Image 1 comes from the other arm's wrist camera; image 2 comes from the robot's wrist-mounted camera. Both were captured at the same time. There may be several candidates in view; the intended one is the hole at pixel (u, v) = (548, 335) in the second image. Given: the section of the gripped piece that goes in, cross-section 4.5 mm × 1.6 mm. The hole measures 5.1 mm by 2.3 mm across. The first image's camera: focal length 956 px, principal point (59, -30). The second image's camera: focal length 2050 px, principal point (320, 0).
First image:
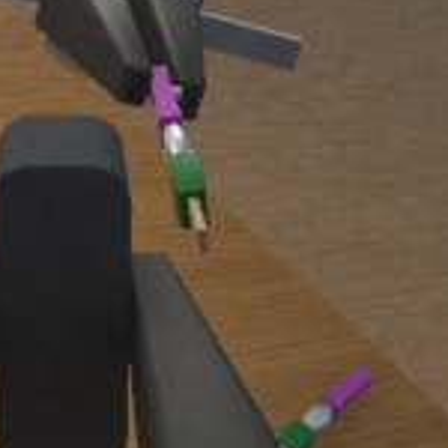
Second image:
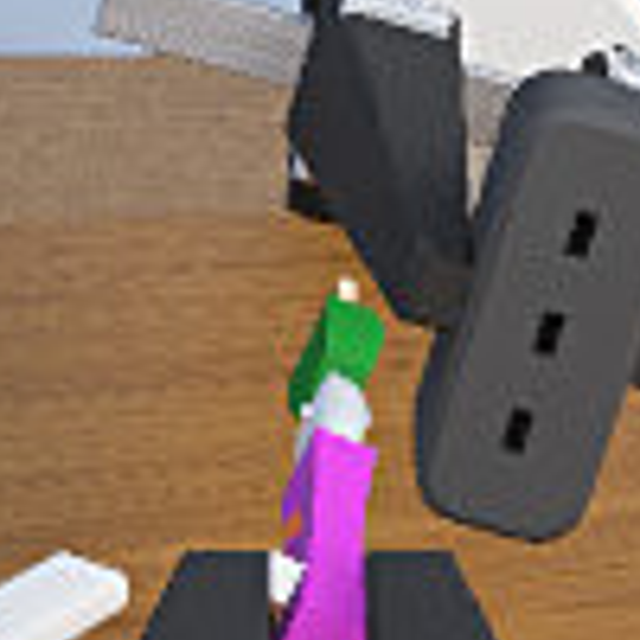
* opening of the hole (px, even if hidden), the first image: (62, 257)
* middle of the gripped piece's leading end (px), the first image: (203, 241)
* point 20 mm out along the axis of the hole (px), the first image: (62, 200)
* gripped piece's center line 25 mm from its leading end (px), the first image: (184, 176)
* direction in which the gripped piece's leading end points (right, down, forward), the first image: [0.00, 0.24, -0.97]
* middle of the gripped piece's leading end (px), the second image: (339, 297)
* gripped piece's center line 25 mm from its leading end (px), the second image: (334, 382)
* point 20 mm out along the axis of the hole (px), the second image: (564, 402)
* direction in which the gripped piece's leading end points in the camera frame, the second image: [0.03, -0.19, 0.98]
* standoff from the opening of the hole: 6 mm
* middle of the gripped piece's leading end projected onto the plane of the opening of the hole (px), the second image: (340, 279)
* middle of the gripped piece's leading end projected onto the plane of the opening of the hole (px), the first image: (208, 259)
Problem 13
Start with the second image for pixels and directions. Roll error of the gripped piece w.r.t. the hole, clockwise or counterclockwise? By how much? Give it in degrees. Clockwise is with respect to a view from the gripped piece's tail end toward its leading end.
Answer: Unclear from this view: somewhere between 18 degrees clockwise and 10 degrees counterclockwise. A closer look or another angle would help.
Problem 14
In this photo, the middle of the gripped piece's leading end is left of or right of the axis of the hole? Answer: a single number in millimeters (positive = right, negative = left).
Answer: -23
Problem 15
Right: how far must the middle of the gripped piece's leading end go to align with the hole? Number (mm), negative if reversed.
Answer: 23
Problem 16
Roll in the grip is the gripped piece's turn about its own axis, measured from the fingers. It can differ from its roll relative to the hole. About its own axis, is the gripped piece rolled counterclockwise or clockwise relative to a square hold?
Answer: clockwise
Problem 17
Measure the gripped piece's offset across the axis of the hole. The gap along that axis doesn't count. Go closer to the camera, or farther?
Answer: Farther.
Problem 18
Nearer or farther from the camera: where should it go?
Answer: farther
